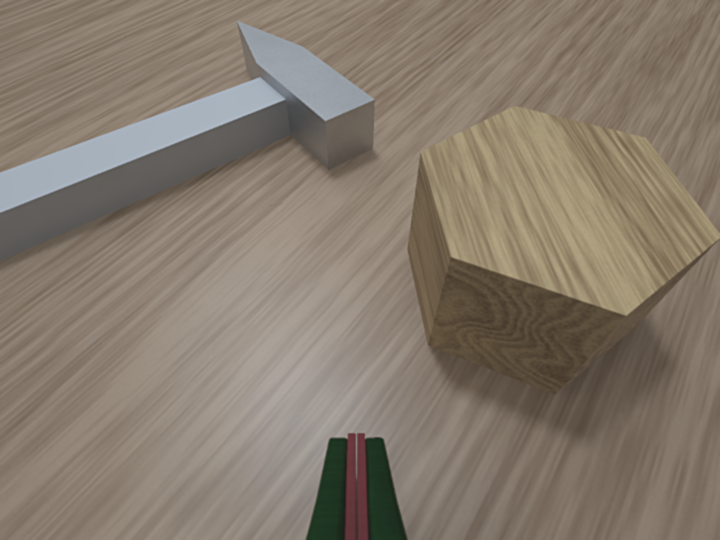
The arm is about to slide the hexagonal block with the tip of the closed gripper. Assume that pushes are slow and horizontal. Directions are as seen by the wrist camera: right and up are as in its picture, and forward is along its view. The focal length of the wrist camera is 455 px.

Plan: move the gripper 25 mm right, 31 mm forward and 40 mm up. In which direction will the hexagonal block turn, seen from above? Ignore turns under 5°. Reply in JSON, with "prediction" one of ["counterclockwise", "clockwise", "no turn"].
{"prediction": "clockwise"}

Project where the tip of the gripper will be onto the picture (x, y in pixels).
[450, 262]

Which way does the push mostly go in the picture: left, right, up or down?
up
